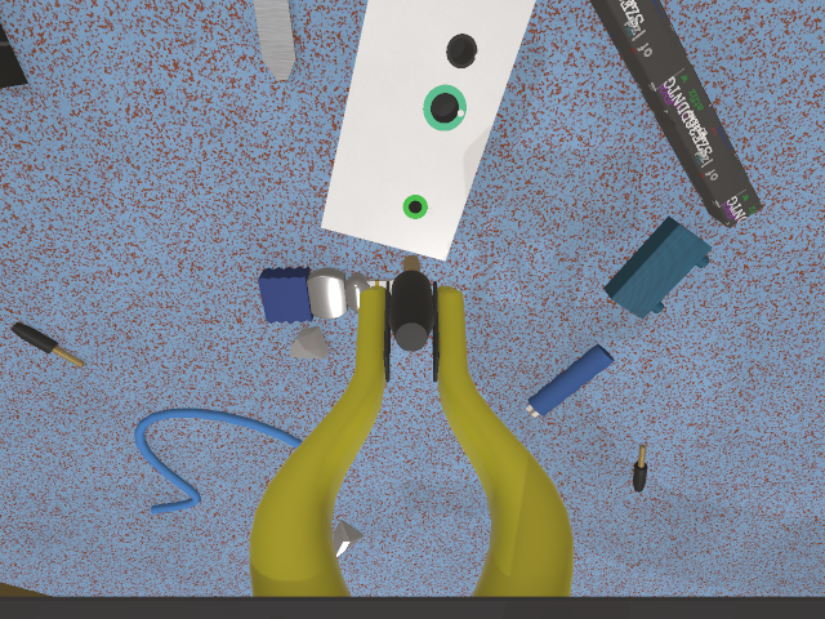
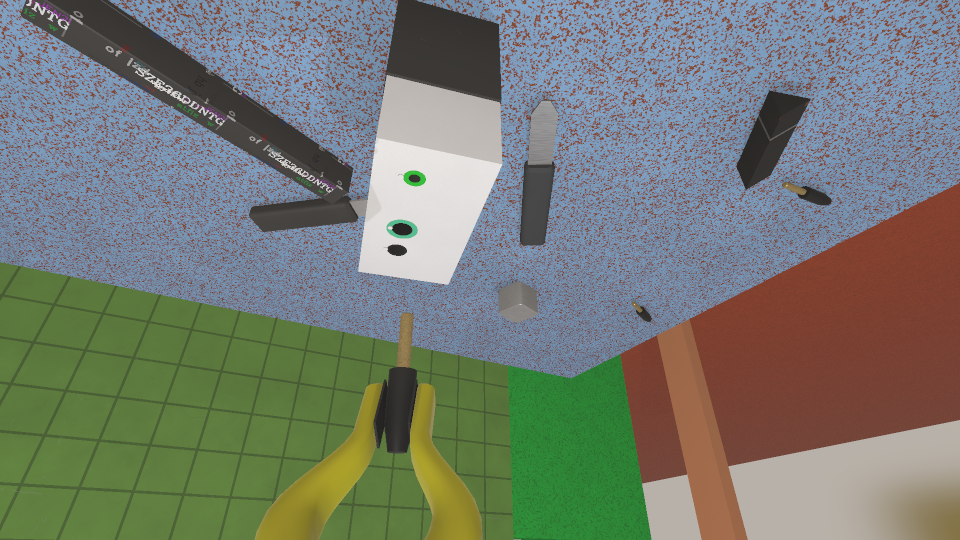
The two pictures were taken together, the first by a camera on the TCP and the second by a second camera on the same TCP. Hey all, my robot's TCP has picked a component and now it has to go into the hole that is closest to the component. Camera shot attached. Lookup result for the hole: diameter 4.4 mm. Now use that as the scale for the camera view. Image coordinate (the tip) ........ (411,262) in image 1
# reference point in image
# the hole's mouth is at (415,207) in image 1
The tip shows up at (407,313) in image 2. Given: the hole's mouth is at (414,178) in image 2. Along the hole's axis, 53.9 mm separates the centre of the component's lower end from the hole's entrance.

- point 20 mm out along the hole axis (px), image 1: (415,228)
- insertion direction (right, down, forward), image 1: [0.00, -0.50, 0.86]
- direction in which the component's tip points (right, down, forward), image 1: [0.00, -0.41, 0.91]
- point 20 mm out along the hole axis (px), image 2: (410,221)
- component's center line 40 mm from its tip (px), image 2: (397,449)
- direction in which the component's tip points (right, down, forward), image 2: [0.00, -0.89, 0.45]
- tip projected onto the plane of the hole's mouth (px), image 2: (419,185)
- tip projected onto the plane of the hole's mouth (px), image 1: (411,195)
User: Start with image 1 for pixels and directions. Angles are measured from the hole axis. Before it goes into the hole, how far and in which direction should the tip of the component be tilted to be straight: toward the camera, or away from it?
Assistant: 6° toward the camera
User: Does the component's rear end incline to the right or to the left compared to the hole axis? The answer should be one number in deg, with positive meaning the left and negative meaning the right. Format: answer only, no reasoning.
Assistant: 0
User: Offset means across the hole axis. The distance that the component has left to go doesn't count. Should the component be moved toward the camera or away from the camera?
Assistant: away from the camera
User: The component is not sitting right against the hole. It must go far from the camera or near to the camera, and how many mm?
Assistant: Far from the camera, by 3.8 mm.
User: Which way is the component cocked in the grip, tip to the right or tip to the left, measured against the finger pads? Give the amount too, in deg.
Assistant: 0°
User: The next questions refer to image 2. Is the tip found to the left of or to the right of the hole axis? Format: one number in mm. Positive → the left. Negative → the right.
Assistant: -1.9
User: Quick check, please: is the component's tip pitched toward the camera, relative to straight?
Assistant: Yes
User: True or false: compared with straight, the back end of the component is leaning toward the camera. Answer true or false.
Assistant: false
